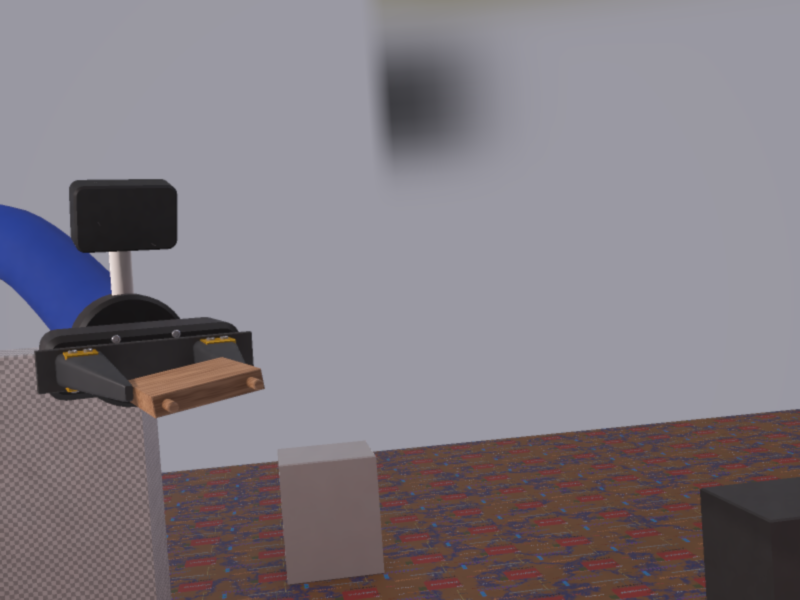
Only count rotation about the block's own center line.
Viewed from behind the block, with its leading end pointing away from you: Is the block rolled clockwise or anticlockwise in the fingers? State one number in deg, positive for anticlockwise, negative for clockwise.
-8
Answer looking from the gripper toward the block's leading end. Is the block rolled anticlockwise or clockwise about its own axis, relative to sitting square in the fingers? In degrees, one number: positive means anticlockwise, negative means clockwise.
-8
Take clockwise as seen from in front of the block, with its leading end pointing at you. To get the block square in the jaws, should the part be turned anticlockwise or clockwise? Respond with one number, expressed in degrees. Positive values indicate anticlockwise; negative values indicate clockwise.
-8
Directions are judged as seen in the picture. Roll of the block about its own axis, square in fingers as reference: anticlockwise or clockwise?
anticlockwise
